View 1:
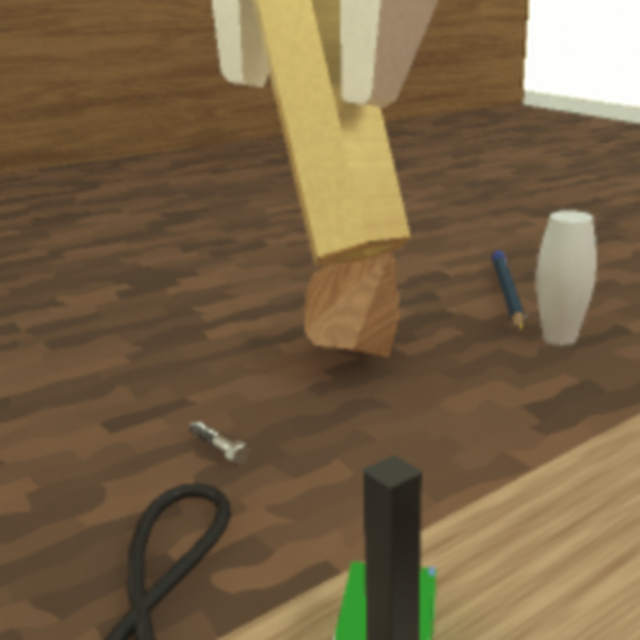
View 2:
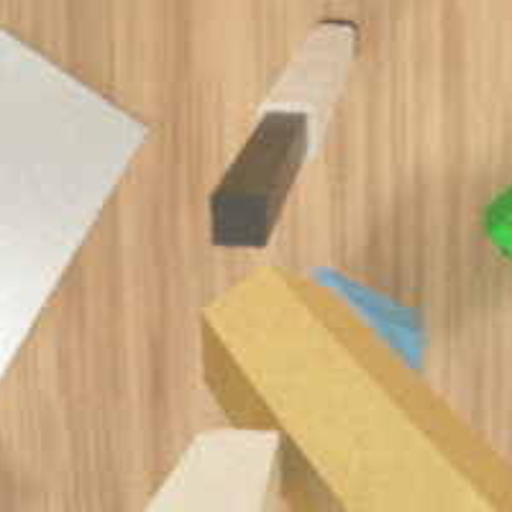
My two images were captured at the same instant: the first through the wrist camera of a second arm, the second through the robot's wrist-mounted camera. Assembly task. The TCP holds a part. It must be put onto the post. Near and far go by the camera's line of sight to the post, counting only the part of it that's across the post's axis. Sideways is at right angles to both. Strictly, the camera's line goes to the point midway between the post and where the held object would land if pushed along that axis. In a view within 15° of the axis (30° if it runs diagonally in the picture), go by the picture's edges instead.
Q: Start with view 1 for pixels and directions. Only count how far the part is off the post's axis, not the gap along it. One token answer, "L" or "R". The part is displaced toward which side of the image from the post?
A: L
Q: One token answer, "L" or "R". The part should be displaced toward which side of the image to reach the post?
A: R
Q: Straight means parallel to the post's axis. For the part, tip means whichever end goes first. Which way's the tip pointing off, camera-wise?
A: Toward the camera.
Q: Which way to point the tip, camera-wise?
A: Away from the camera.
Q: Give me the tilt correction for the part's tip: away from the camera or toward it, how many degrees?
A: Away from the camera, 26.0°
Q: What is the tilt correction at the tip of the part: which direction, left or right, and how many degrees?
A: Left, 12.6°
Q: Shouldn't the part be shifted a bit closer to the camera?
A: Yes
